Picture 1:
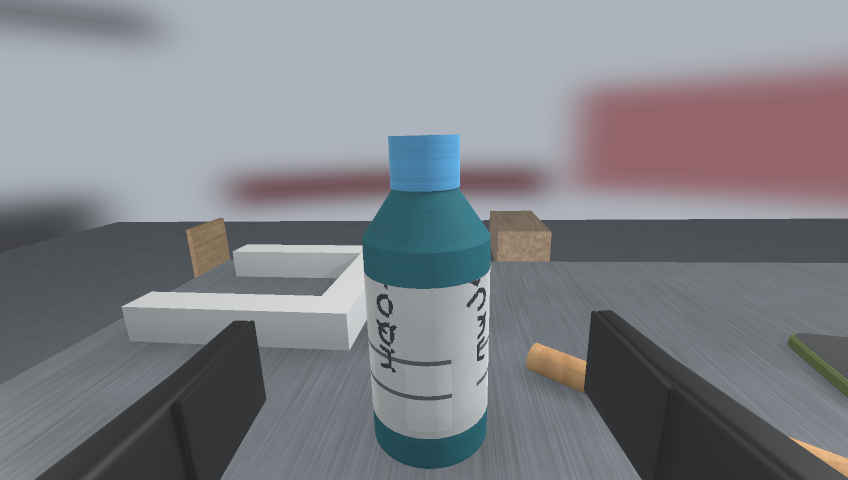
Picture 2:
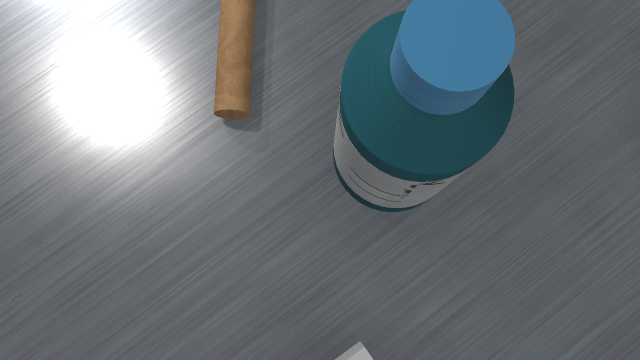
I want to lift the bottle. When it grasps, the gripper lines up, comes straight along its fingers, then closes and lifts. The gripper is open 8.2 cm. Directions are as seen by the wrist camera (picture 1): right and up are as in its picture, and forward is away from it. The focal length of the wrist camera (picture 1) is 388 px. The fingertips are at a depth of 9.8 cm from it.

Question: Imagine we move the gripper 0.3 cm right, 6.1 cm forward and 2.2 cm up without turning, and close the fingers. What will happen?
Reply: It's held firmly, and lifts cleanly.
